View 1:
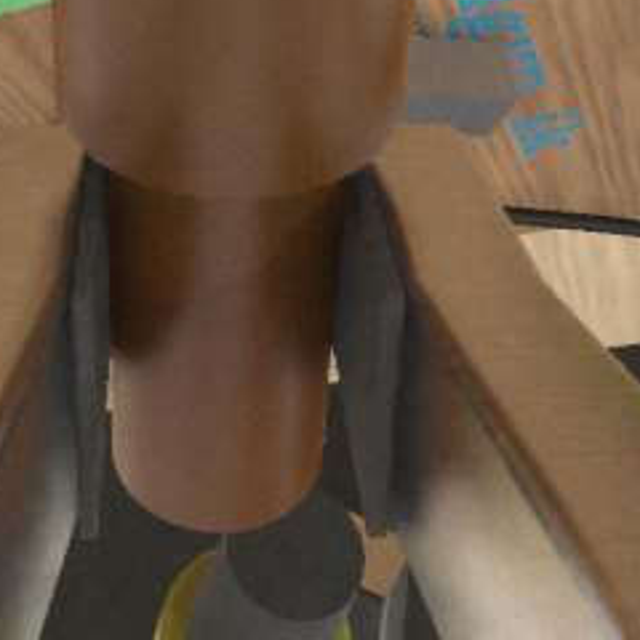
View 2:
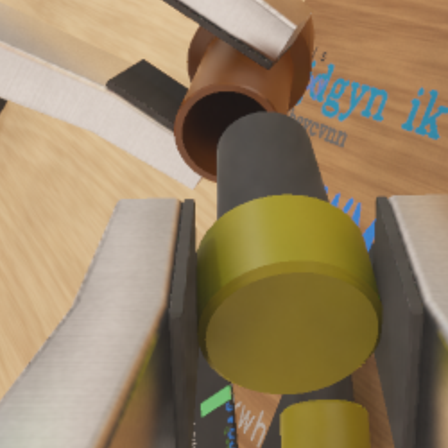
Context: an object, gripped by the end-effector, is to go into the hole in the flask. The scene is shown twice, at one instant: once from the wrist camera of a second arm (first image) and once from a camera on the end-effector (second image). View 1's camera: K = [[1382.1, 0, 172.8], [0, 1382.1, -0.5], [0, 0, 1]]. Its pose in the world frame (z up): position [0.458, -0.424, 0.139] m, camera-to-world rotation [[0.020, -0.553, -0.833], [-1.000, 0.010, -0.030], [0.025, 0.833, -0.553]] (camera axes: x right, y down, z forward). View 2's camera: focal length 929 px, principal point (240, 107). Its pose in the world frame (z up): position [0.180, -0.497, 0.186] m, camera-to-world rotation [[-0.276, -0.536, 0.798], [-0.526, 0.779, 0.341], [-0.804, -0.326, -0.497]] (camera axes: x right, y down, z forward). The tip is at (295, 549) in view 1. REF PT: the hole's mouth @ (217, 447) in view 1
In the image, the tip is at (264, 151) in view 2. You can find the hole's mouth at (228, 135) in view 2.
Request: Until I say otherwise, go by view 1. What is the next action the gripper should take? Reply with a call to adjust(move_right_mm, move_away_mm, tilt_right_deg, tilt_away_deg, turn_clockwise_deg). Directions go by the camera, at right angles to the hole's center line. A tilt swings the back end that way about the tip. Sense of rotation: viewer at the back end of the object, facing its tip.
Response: adjust(-8.9, -5.1, 8, -14, 0)

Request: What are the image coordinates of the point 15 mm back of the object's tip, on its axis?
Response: (272, 601)

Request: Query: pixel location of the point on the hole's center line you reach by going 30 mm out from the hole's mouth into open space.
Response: (210, 633)

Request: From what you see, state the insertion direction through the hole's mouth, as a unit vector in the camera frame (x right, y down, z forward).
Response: [0.01, -0.86, -0.51]

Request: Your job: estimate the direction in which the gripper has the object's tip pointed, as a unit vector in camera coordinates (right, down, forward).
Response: [0.12, -0.69, -0.71]

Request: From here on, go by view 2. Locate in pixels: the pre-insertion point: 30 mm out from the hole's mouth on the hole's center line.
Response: (207, 205)

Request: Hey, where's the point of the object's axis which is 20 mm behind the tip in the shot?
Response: (276, 231)

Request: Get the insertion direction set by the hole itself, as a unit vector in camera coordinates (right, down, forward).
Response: [0.10, -0.34, 0.93]

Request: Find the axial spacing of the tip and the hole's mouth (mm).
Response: 21.1 mm

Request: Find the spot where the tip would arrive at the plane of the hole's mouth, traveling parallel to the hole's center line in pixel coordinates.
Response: (272, 107)

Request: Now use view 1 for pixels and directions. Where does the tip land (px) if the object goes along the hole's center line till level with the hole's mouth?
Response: (306, 415)
